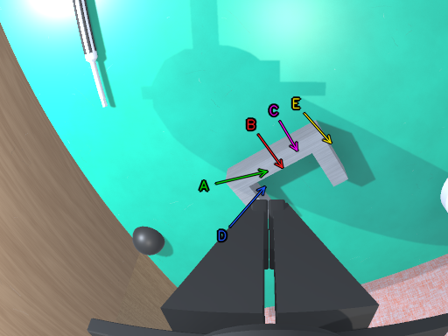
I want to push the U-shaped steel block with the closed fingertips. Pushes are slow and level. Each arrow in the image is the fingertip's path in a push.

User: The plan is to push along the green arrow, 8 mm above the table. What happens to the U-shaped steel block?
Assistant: It slides along with almost no turn.
